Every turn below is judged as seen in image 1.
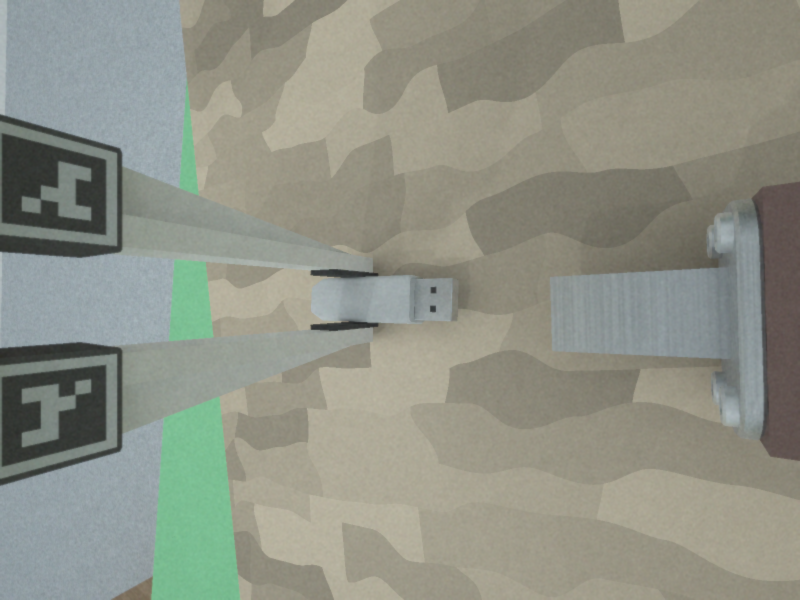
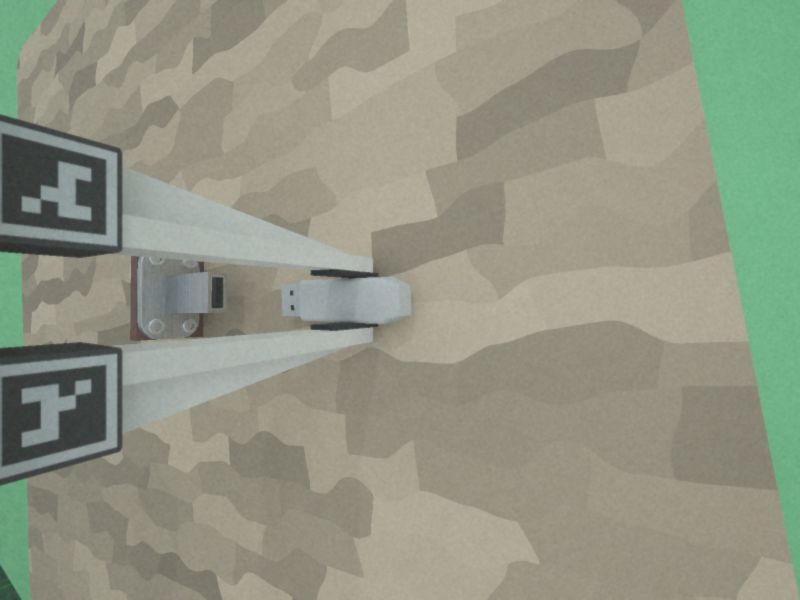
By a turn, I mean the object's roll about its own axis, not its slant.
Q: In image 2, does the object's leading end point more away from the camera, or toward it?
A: away

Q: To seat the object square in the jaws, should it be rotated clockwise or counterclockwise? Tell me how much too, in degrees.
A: counterclockwise, 3°
